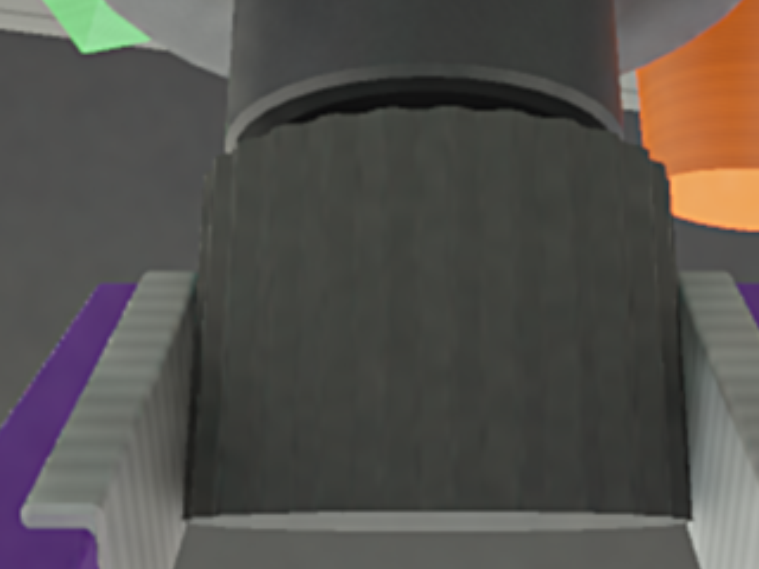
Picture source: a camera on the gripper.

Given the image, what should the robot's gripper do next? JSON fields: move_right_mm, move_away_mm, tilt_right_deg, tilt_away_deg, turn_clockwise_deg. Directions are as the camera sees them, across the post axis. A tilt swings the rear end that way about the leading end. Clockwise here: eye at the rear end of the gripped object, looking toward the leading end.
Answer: {"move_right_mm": -1.1, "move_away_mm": -0.2, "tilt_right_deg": 1, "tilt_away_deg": -4, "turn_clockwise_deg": 0}
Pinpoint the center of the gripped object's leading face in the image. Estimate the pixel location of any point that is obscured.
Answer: (437, 194)
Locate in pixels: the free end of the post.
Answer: (425, 164)
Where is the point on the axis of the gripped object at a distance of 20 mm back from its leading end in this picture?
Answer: (437, 398)
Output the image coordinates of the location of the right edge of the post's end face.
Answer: (615, 163)
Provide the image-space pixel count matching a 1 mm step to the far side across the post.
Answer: 4.0
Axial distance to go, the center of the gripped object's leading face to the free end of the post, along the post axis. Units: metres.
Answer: 0.0031 m
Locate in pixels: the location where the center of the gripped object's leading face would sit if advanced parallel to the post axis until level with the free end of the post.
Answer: (437, 165)
